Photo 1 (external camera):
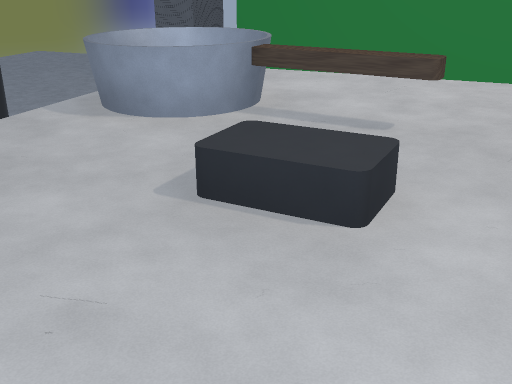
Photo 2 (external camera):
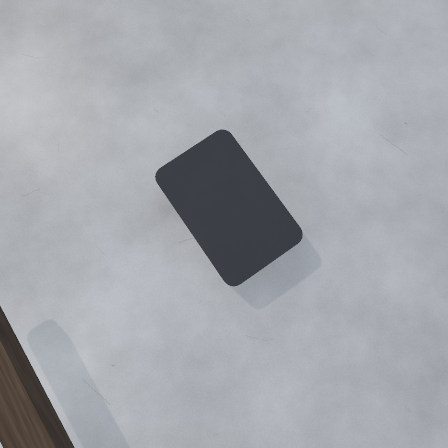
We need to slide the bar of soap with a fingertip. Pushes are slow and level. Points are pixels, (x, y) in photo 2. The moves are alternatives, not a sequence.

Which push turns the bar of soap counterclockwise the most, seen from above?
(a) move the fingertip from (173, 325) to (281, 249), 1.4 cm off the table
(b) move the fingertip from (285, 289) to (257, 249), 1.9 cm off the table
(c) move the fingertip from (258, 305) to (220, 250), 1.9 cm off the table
(a)

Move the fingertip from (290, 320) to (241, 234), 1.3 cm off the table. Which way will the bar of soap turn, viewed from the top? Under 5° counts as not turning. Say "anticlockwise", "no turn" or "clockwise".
no turn

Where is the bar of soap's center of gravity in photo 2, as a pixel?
(227, 209)

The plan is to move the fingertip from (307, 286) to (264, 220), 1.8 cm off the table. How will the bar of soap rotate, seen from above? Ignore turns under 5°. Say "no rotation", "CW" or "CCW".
CCW

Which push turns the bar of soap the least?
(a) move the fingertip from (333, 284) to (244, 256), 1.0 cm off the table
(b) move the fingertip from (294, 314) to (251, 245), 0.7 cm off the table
(b)
